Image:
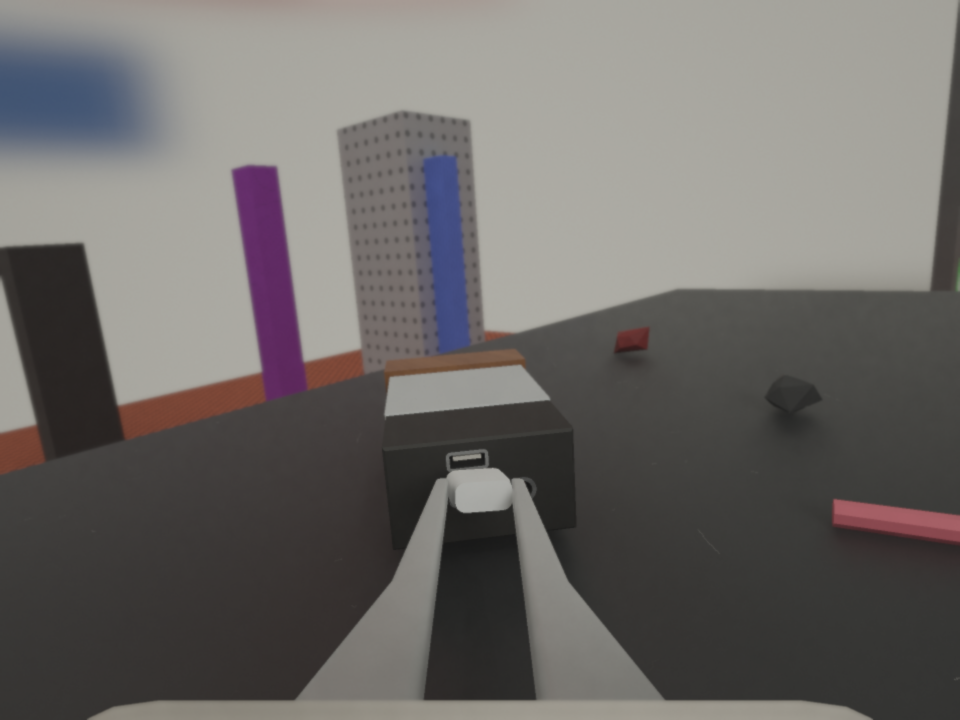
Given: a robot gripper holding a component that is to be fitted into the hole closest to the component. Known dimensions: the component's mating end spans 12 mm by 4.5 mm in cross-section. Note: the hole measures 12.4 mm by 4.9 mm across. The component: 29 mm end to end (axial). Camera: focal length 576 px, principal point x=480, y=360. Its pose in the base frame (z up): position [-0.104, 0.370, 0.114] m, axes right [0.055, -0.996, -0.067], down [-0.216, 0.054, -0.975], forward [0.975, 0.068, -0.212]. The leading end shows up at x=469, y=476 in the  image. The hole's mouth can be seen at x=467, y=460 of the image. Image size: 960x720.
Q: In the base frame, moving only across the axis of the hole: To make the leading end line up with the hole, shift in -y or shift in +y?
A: -y
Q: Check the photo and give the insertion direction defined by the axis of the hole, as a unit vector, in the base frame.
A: [0.98, 0.17, 0.00]
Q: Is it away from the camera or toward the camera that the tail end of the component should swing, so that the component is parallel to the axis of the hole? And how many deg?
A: Away, 11 degrees
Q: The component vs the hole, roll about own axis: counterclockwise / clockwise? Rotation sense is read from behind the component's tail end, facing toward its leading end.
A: Clockwise
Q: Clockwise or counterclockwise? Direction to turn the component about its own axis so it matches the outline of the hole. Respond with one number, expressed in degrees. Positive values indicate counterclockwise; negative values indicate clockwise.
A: 4
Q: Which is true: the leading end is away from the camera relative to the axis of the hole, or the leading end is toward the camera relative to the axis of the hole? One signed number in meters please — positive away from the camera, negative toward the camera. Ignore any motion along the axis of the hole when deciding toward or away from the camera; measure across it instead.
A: 0.0003
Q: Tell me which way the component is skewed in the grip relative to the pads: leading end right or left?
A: Left
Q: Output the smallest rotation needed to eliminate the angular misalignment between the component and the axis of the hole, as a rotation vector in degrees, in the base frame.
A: [2, -12, -3]
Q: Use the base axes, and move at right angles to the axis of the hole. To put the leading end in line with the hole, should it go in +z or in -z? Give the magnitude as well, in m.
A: +z, 0.0004 m
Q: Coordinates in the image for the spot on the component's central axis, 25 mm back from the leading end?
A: x=481, y=493
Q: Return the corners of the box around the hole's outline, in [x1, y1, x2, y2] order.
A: [448, 452, 485, 469]
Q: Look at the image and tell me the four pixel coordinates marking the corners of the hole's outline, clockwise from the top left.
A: x=448, y=455, x=484, y=452, x=485, y=465, x=450, y=469
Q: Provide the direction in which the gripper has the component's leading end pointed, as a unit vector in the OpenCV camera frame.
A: [-0.16, 0.01, 0.99]
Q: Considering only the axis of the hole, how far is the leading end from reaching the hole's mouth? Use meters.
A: 0.0125 m
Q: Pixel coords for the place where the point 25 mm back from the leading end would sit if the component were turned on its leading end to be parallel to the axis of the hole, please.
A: x=478, y=511
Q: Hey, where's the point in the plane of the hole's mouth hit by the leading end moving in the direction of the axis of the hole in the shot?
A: x=465, y=461
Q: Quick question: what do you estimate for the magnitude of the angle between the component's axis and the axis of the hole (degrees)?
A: 13 degrees
